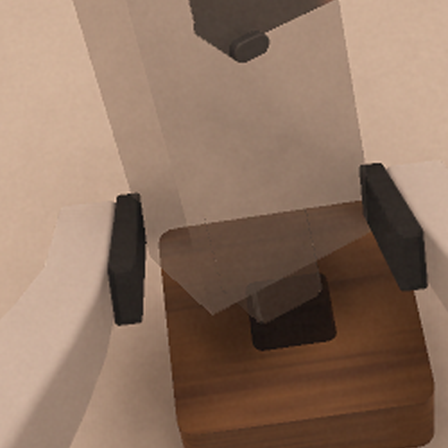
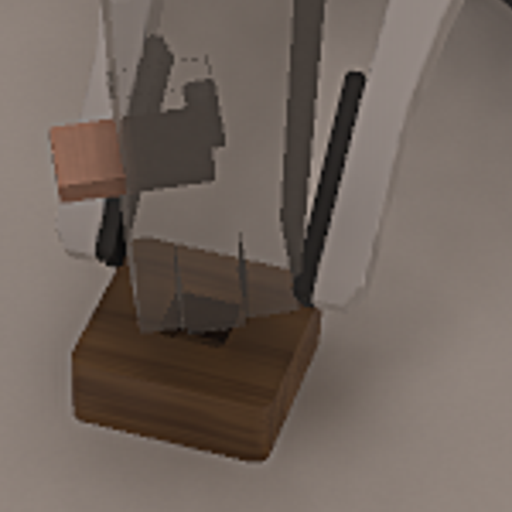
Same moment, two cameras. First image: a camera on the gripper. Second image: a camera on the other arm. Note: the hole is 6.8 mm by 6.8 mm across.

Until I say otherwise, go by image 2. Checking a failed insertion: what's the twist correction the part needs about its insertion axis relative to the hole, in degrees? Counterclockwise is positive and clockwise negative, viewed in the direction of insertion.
-27°

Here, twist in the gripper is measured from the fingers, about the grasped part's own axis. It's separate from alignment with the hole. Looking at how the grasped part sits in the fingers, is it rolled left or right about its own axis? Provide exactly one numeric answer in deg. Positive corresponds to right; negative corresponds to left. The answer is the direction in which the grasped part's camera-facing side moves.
26

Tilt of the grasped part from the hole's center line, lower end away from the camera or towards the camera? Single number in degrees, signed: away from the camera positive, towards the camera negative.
19

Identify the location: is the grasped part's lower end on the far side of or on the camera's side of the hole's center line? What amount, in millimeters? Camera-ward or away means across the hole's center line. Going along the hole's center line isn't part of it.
Camera's side, 1 mm

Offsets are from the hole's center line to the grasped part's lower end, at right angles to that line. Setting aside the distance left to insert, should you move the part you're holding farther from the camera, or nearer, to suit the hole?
Farther
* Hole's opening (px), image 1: (290, 311)
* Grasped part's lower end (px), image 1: (273, 294)
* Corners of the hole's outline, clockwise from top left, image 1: (244, 283), (325, 271), (338, 340), (253, 352)
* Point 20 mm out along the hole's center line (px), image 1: (270, 155)
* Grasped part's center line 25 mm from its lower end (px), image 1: (209, 19)
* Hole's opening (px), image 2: (199, 319)
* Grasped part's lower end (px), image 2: (211, 305)
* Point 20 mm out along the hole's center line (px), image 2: (205, 140)
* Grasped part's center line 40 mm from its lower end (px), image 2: (208, 22)
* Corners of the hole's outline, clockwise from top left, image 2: (177, 290), (243, 305), (222, 349), (155, 333)
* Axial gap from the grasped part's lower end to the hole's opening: 2 mm
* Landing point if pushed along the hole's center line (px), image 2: (210, 324)
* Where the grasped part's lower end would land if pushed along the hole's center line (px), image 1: (275, 309)

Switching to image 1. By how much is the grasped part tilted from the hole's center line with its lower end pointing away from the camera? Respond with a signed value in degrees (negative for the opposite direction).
-18

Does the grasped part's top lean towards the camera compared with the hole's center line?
No
